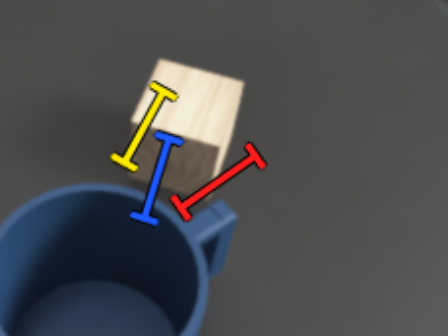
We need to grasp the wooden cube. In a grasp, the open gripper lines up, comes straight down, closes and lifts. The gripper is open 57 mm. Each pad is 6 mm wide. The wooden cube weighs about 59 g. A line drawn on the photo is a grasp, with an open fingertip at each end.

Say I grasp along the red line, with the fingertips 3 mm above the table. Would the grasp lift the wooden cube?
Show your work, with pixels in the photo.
Open fingertips: (181, 207) and (255, 155)
Way in: clear.
The fingers overlap it by 44 mm from their tips.
They meet a corner or a slope.
That's too steep for friction to hold.
Answer: No
